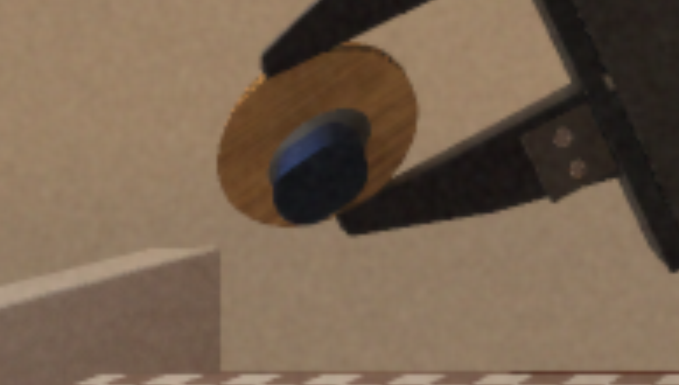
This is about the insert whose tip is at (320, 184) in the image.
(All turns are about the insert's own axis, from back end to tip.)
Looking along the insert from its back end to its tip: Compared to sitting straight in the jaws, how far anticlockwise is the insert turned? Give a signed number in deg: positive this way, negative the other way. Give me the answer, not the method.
-8
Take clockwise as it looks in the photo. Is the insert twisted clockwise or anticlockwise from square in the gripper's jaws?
anticlockwise
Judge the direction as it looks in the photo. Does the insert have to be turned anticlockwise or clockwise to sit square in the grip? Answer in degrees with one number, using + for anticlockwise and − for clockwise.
-8
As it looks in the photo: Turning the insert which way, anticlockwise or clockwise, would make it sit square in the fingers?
clockwise
